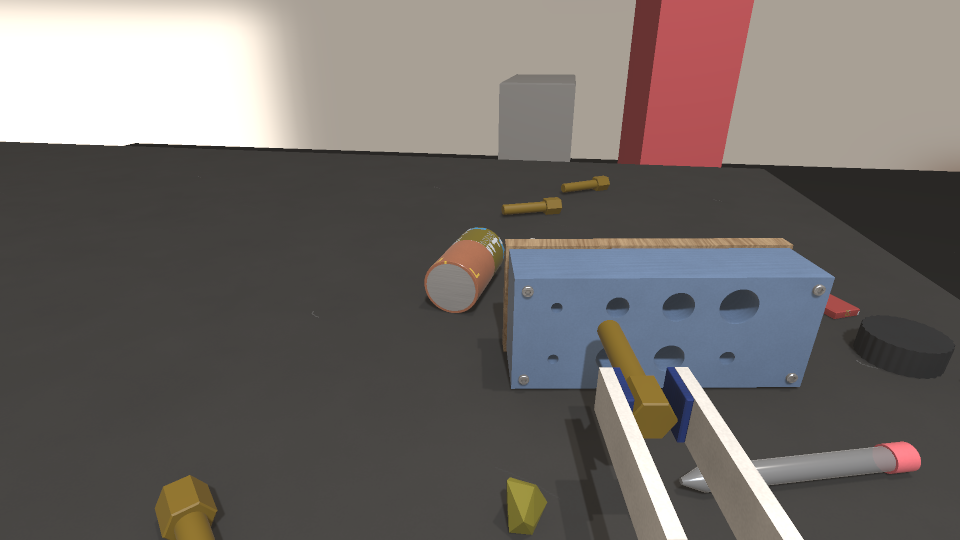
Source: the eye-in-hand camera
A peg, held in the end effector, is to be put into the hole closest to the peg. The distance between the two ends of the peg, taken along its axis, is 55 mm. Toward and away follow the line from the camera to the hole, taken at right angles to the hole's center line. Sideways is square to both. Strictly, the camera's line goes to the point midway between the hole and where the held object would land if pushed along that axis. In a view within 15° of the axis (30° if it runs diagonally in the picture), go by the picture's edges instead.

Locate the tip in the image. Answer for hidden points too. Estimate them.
(608, 329)

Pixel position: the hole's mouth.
(617, 307)

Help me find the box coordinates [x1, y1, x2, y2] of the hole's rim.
[606, 297, 629, 317]

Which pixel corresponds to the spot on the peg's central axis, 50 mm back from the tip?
(647, 411)

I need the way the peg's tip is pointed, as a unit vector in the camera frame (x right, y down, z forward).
[-0.01, -0.41, 0.91]

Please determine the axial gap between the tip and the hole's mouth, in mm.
12 mm

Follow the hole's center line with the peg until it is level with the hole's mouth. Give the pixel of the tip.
(601, 314)
